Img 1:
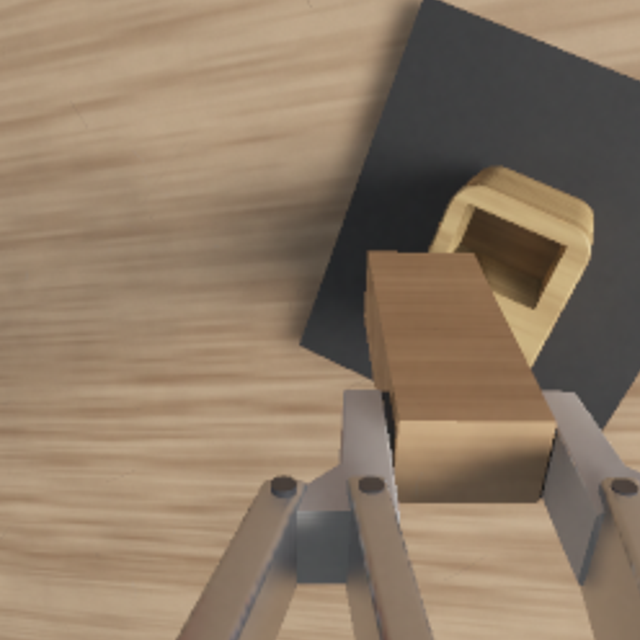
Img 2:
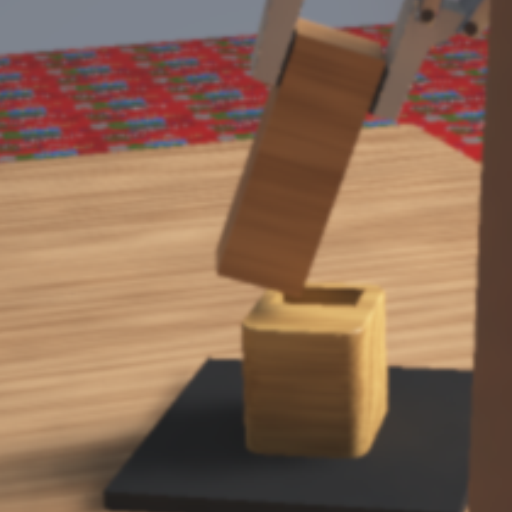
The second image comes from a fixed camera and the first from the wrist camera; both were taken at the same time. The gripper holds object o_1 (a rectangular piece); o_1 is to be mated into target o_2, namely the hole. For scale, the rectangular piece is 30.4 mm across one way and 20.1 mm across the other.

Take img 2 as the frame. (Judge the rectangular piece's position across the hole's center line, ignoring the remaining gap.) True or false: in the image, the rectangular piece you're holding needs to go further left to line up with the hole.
False
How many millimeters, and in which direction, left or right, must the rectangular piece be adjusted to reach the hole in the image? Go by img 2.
21 mm, right
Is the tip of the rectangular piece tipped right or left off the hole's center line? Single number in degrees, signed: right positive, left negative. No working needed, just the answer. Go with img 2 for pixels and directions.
-20
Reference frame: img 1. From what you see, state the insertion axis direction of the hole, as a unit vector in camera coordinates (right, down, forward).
[0.32, -0.42, 0.85]
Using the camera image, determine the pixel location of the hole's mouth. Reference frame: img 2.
(318, 295)
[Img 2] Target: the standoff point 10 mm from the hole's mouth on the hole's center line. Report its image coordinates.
(317, 269)
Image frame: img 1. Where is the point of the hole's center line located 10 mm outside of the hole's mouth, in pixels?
(497, 265)
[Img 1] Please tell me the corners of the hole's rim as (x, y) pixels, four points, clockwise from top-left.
(468, 202), (567, 246), (534, 310), (439, 267)
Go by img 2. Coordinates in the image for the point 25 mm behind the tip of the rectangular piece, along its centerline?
(279, 211)
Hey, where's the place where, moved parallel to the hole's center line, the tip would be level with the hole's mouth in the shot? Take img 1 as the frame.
(425, 275)
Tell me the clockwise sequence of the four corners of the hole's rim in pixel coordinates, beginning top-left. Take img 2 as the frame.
(282, 285), (366, 288), (355, 306), (269, 303)
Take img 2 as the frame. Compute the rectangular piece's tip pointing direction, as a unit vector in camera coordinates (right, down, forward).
[-0.32, 0.85, 0.41]
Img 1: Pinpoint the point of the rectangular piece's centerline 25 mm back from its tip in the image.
(428, 322)
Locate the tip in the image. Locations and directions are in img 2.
(257, 274)
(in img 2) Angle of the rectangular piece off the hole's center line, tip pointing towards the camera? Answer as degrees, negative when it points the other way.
-6
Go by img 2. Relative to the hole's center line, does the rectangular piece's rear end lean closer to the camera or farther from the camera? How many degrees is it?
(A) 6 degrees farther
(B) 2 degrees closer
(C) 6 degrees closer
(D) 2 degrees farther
C
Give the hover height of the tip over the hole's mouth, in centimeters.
1.2
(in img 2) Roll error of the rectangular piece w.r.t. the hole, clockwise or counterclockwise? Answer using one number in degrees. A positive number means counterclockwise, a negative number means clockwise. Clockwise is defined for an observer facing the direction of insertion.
+17
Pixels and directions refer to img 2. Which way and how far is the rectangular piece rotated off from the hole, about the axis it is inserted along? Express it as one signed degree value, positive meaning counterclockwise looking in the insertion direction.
+17°
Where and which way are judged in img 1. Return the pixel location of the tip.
(417, 285)
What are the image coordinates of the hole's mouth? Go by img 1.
(501, 257)
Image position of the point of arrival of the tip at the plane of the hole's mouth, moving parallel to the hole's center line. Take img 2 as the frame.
(258, 306)
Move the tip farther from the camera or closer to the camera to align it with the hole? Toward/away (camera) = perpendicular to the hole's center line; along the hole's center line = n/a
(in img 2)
farther
